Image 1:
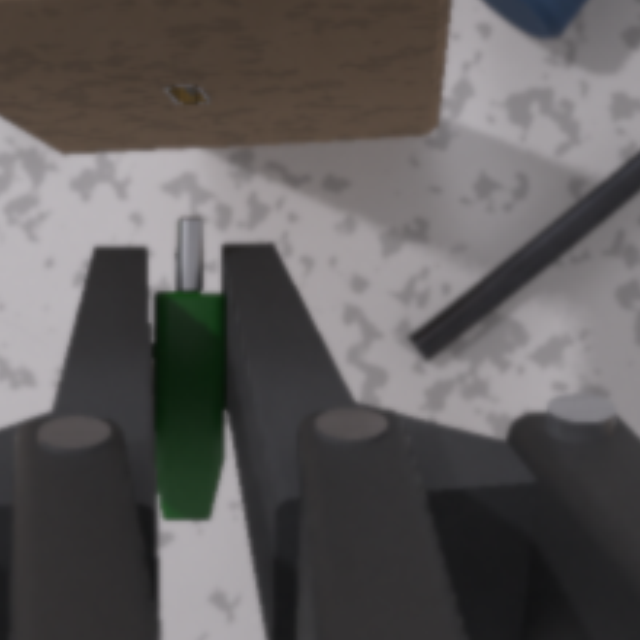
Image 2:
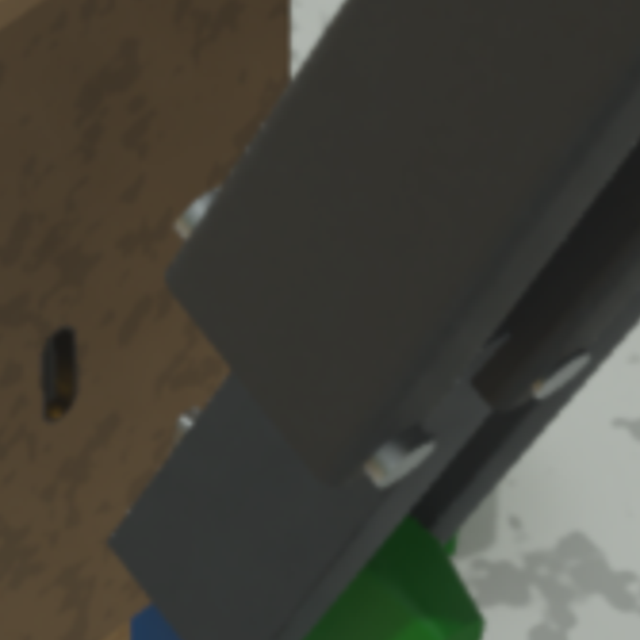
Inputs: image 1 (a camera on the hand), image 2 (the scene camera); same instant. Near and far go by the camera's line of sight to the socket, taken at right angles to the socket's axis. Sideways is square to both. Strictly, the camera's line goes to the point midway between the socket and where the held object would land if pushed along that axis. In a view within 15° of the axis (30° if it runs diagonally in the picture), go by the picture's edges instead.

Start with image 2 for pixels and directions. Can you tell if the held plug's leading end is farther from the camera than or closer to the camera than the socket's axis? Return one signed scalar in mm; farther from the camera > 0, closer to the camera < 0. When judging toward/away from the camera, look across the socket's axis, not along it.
-0.9
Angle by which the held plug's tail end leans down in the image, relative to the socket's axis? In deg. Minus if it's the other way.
3
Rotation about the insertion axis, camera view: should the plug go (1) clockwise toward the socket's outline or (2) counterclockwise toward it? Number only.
2
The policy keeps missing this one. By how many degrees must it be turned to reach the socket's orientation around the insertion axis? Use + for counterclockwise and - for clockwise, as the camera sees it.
11°
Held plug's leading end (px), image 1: [189, 219]
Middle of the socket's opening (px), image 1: [187, 95]
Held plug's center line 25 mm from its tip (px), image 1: [185, 480]
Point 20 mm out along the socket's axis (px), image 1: [193, 300]
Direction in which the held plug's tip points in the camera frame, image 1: [0.02, -0.98, 0.20]
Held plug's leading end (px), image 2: [179, 451]
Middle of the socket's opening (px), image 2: [59, 374]
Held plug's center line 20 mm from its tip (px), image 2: [372, 610]
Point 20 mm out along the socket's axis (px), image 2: [256, 516]
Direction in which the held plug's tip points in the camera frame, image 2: [-0.71, -0.52, 0.47]
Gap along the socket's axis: 12.3 mm
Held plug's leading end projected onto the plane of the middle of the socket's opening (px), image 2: [59, 363]
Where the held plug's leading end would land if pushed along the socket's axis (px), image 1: [186, 93]
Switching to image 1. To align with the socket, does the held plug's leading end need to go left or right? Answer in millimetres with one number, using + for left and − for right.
-0.1
